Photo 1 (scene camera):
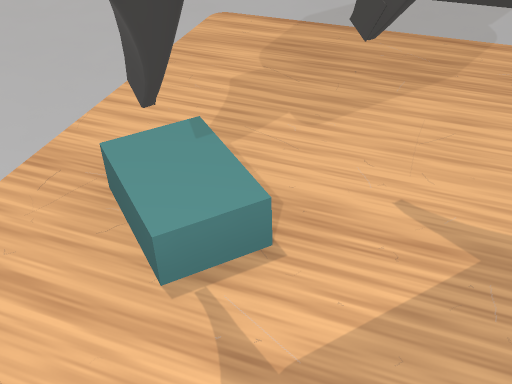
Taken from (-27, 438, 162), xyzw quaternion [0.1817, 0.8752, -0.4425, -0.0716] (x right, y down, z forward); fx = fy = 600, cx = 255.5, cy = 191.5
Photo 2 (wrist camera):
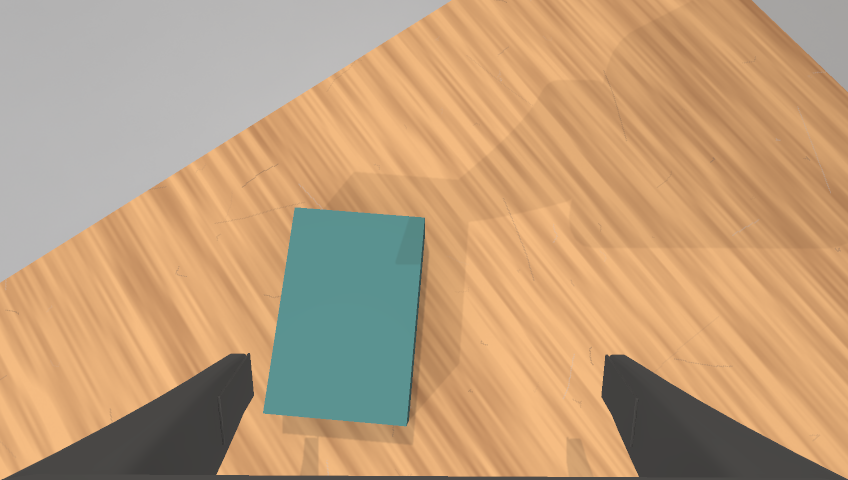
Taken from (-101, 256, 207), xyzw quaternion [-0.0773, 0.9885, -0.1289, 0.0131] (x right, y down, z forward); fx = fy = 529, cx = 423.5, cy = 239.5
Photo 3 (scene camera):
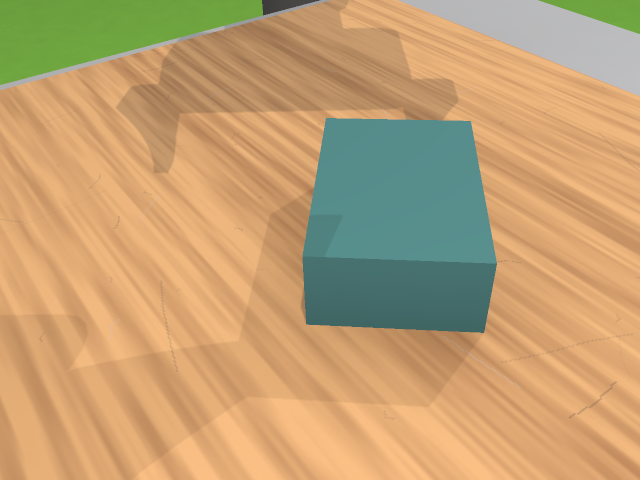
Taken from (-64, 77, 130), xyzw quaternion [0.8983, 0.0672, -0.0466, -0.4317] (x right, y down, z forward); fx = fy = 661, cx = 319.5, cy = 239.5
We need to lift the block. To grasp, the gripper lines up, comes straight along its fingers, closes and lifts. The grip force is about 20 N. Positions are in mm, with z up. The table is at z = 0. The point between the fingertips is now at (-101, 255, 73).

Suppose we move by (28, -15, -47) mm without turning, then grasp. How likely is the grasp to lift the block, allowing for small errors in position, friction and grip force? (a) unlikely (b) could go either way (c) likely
b
